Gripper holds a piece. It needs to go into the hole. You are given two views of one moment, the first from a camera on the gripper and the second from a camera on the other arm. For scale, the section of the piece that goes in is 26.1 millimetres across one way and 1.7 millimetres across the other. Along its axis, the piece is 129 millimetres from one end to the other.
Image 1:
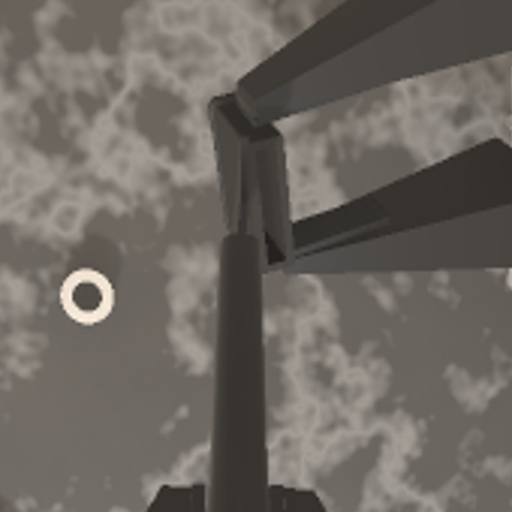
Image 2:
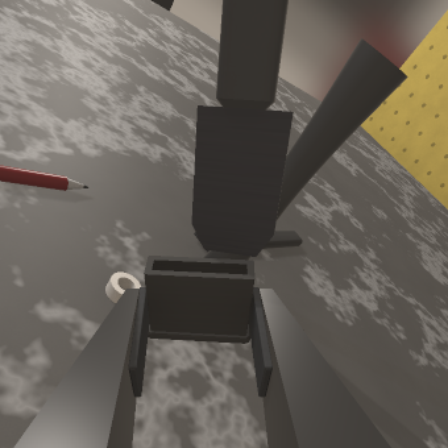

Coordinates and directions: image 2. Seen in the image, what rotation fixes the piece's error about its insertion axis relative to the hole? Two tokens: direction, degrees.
anticlockwise 12.5

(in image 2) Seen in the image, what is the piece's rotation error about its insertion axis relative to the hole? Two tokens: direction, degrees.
clockwise 12.5

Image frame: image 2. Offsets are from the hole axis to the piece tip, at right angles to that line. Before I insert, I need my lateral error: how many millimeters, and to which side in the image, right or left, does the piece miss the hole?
9.3 mm, right

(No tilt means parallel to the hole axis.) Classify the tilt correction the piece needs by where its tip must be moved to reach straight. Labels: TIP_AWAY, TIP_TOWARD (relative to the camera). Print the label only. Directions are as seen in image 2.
TIP_AWAY

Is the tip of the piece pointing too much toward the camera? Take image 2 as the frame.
Yes

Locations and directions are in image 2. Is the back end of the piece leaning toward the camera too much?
No

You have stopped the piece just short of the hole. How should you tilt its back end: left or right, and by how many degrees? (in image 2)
Left, 1.8°

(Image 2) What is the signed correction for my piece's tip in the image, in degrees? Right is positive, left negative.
1.8°

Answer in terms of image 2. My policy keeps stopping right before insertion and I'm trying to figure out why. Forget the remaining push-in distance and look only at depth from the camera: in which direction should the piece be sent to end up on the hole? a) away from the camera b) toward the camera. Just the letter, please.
b
